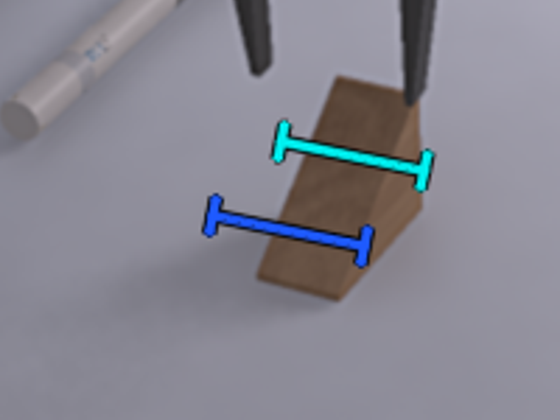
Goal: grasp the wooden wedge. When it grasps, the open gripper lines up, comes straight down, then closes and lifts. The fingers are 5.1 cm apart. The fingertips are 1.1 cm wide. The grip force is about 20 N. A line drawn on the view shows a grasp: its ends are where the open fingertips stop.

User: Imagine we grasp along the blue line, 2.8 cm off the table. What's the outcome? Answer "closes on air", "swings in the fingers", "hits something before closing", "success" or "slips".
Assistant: closes on air
